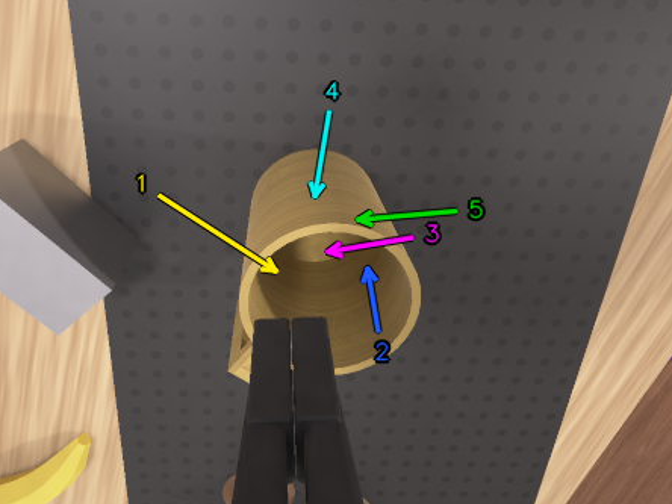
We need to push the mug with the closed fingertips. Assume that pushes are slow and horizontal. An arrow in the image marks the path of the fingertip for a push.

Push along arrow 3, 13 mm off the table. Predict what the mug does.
It slides, and turns clockwise by about 20° (seen from above).
